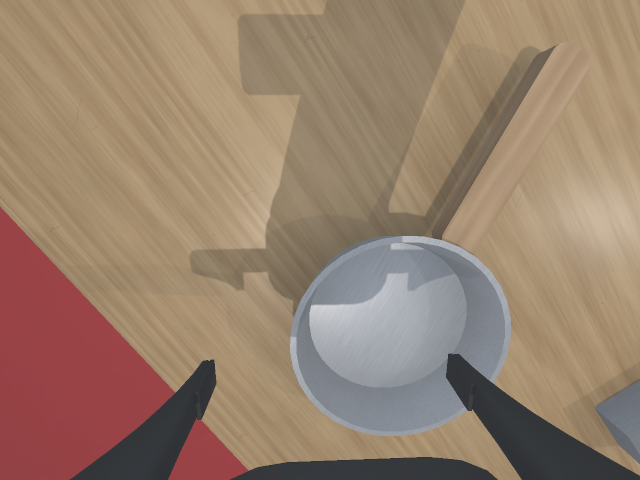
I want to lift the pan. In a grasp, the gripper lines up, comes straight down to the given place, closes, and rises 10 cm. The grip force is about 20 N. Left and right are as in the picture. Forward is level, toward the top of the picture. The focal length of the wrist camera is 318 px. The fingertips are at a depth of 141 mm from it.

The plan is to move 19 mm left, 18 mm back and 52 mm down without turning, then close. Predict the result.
It swings in the fingers, since they grip too far from its center of mass.

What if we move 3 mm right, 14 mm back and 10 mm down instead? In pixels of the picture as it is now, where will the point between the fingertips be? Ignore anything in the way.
(337, 380)

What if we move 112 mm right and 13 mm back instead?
(570, 386)

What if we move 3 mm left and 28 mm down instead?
(322, 334)

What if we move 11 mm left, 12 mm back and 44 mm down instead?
(307, 339)

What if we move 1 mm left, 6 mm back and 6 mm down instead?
(329, 370)

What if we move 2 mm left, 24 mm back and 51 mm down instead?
(323, 351)

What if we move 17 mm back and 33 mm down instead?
(327, 358)

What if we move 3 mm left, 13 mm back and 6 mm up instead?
(327, 403)
